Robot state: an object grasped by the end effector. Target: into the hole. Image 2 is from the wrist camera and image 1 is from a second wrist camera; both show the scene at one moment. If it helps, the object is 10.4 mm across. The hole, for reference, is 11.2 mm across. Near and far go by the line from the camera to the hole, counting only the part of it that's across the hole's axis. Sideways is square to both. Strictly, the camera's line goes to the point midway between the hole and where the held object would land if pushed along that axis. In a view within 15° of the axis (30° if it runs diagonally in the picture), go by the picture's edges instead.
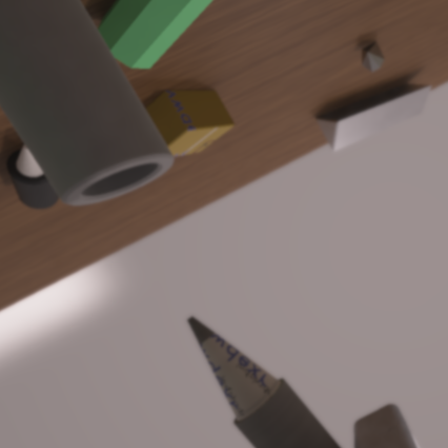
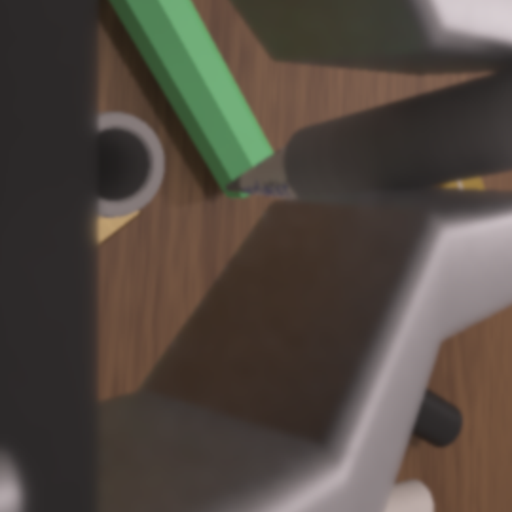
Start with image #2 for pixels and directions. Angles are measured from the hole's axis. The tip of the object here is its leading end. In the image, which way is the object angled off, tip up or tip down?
Tip down

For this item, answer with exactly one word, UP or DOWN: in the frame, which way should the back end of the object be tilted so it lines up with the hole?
DOWN

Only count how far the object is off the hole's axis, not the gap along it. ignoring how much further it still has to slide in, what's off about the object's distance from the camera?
it's too far

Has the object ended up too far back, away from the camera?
Yes

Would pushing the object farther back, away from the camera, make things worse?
Yes

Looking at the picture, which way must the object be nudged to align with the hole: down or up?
Up
